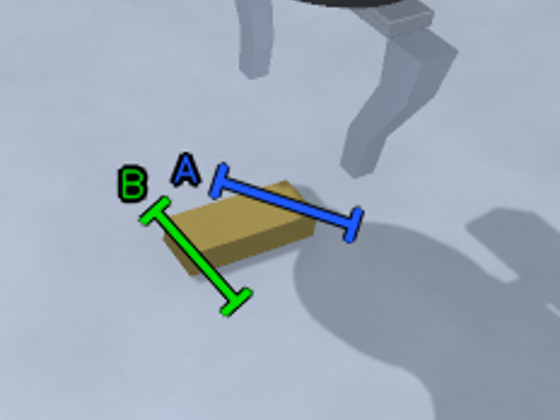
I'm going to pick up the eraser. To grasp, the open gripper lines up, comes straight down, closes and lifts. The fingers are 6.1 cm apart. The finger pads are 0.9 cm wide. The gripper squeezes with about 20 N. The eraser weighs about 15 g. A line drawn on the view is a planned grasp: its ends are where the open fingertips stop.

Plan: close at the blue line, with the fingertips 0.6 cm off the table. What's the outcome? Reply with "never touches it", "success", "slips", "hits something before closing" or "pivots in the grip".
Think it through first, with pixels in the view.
Open fingertips: [219, 181] and [353, 225]
Way in: clear.
The fingers overlap it by 0.7 cm from their tips.
They meet a corner or a slope.
That's too steep for friction to hold.
Answer: slips
